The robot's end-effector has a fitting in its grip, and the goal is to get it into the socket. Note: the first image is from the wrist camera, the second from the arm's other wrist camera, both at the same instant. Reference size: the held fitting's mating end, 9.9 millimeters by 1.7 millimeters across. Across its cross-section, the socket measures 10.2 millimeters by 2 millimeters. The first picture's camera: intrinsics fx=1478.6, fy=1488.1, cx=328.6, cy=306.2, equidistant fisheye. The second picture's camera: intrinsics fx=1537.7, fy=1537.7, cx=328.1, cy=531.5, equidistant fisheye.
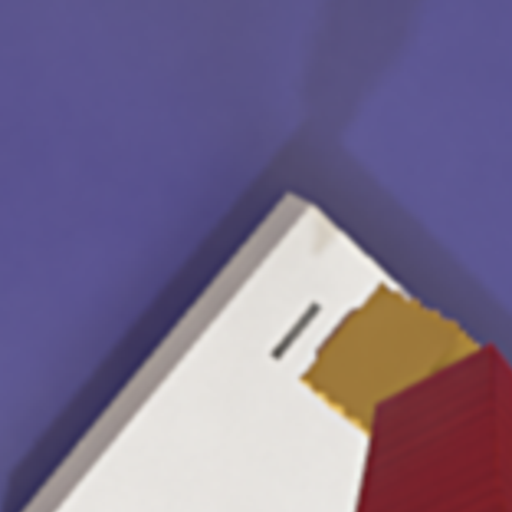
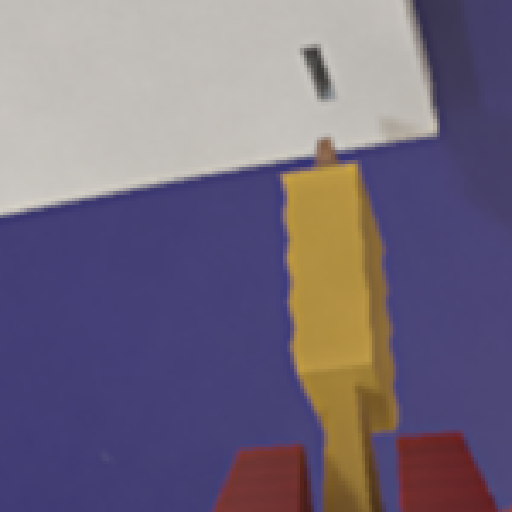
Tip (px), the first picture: [335, 331]
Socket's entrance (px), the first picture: [296, 331]
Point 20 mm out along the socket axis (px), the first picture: [353, 373]
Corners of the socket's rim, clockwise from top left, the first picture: [314, 300], [323, 308], [278, 362], [269, 354]
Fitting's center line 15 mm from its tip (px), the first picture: [383, 363]
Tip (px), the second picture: [330, 156]
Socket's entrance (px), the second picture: [319, 74]
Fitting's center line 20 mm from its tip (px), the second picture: [342, 317]
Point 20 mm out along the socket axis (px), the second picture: [332, 226]
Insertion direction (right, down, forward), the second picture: [-0.07, -0.93, 0.36]
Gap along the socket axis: 9 mm
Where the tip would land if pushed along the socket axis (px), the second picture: [325, 91]
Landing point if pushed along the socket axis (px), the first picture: [310, 314]
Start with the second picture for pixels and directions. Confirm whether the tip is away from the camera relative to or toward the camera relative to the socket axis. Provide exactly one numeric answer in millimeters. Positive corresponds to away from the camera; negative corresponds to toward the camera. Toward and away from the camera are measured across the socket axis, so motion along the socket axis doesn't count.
3
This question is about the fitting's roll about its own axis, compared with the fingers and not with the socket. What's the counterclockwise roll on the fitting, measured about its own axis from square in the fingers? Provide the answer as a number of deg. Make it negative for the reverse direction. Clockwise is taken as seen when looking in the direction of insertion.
6
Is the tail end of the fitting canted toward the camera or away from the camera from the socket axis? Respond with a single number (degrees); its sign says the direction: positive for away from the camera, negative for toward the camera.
1
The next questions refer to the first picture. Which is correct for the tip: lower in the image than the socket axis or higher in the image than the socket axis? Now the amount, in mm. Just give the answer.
2 mm higher
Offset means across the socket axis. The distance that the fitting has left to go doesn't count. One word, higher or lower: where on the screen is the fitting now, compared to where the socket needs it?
higher
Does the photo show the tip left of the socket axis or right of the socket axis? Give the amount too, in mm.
2 mm right
